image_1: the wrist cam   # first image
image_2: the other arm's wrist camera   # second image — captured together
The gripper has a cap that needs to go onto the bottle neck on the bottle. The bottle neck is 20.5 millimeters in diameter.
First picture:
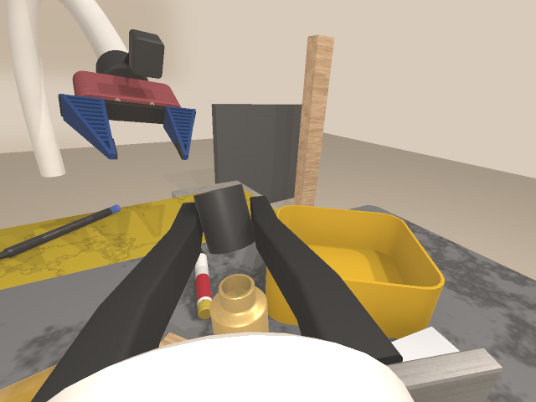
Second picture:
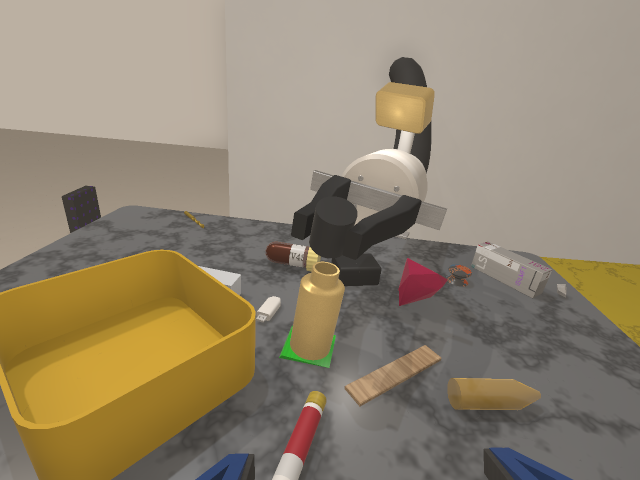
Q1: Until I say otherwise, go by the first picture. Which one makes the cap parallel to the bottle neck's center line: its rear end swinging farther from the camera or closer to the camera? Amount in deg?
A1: closer, 20 degrees

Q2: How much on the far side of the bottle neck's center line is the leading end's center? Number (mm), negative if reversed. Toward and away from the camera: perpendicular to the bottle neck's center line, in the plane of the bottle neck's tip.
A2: 6.4

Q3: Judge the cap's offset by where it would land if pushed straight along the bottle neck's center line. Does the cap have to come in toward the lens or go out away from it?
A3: in

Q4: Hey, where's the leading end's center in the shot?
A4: [232, 245]

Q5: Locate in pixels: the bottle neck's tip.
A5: [236, 285]

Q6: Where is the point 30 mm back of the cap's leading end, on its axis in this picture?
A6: [218, 192]

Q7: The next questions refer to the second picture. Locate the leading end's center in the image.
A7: [328, 243]

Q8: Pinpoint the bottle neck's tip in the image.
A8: [326, 268]

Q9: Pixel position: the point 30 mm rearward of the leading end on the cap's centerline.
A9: [336, 212]

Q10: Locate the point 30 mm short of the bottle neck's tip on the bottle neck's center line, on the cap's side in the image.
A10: [333, 231]

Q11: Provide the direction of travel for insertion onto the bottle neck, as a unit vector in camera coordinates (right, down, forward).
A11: [-0.17, 0.89, 0.43]

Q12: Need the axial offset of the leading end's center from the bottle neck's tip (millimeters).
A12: 22.8 mm

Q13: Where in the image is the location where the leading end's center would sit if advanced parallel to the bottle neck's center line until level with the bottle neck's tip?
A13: [322, 271]

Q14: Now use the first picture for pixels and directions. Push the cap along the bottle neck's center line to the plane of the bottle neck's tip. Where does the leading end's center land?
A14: [236, 277]

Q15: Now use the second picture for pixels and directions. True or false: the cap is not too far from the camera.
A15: True

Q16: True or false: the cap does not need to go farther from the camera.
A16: False
